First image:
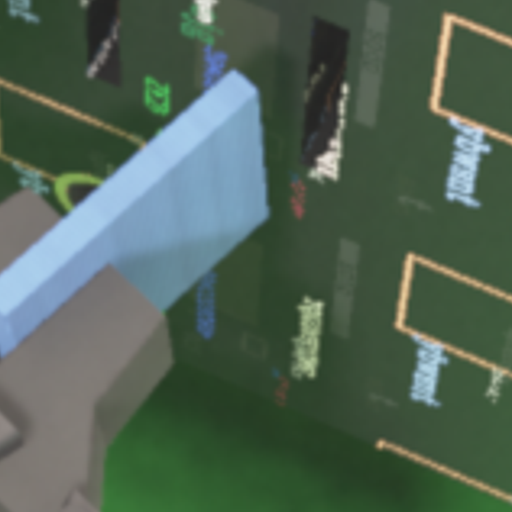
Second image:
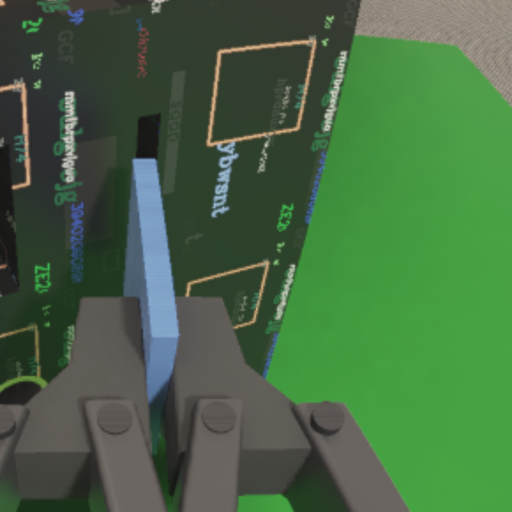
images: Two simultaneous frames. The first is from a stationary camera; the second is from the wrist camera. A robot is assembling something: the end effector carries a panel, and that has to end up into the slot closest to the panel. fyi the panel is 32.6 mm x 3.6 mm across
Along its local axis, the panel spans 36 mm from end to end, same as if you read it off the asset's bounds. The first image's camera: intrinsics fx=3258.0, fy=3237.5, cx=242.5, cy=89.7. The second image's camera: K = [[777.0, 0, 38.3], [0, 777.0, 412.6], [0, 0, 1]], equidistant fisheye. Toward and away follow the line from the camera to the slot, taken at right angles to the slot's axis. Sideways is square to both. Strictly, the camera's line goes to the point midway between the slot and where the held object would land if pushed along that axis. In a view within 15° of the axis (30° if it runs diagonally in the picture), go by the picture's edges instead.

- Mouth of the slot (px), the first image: [324, 99]
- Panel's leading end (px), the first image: [252, 144]
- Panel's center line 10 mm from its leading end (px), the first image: [186, 204]
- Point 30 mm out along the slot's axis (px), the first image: [206, 321]
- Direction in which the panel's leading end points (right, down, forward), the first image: [0.72, -0.64, 0.28]
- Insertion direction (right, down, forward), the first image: [0.42, -0.78, 0.46]
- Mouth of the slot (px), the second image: [144, 192]
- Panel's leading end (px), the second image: [138, 228]
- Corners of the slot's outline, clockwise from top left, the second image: [138, 117], [161, 113], [149, 256], [129, 261]
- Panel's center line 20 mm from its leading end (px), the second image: [146, 318]
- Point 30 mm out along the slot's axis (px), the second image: [224, 300]
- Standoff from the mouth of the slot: 8 mm
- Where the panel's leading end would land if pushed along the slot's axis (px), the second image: [119, 202]
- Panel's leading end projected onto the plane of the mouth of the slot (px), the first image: [282, 88]

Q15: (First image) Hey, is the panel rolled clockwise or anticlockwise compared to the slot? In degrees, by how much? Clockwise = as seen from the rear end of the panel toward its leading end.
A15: 1 deg anticlockwise

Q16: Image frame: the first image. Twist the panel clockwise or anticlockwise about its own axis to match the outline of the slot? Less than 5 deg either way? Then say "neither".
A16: neither

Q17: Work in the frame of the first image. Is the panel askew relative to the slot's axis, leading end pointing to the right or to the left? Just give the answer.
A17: Right

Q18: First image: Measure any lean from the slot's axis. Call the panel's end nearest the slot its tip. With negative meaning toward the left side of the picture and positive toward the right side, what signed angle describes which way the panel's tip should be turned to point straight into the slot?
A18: -19°

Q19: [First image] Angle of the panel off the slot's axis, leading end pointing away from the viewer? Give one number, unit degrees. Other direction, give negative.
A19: -10

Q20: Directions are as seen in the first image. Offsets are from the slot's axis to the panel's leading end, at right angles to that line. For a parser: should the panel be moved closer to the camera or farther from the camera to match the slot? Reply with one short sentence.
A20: It should be moved closer to the camera.

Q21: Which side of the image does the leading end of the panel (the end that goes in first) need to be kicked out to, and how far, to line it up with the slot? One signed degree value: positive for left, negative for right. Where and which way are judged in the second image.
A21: 20°

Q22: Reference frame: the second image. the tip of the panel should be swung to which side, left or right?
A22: left
